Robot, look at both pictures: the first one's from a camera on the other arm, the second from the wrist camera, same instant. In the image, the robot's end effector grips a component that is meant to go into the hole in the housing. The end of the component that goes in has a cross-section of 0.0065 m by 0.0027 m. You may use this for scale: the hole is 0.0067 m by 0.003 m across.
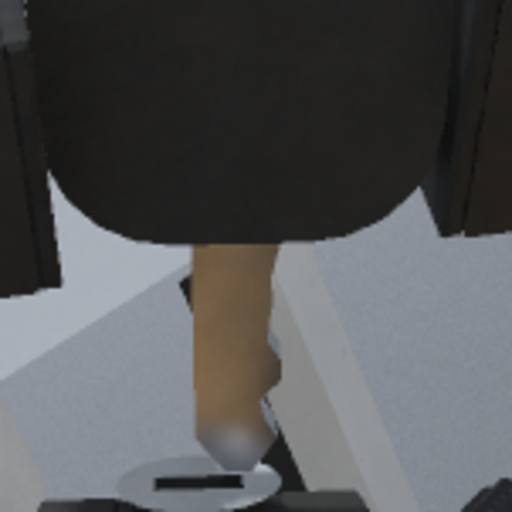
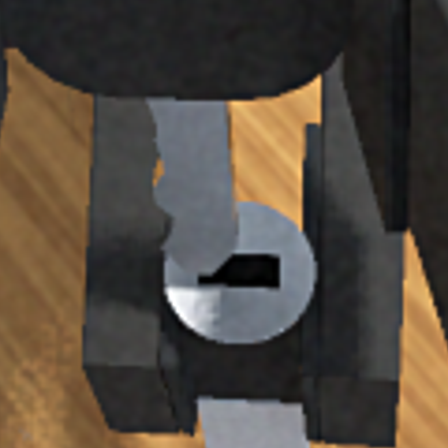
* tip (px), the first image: [238, 460]
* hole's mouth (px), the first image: [198, 483]
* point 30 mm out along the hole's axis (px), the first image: [183, 75]
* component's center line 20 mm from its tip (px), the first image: [239, 220]
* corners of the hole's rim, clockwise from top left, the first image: [154, 478], [241, 474], [243, 488], [153, 491]
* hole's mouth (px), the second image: [239, 270]
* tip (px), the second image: [200, 261]
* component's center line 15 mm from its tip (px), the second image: [187, 124]
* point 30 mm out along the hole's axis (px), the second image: [214, 74]
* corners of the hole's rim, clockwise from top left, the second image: [199, 251], [280, 255], [279, 289], [197, 285]
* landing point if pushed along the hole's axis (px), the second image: [201, 270]
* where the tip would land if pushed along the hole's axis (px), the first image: [239, 480]
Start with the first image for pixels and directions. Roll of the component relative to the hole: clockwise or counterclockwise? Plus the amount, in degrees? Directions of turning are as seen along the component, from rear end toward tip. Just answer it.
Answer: 0°
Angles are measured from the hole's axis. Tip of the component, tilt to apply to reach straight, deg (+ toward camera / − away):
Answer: 17°
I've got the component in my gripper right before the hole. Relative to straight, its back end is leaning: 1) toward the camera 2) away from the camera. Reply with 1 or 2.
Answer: 1
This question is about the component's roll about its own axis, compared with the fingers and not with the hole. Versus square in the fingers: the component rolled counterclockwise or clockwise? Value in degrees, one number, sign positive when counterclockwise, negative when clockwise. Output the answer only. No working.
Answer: -8
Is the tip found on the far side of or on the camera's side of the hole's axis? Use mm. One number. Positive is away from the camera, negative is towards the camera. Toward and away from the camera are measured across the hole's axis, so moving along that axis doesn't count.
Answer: 0
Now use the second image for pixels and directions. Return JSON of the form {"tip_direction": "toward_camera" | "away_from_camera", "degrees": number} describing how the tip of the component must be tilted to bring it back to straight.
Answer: {"tip_direction": "away_from_camera", "degrees": 17}
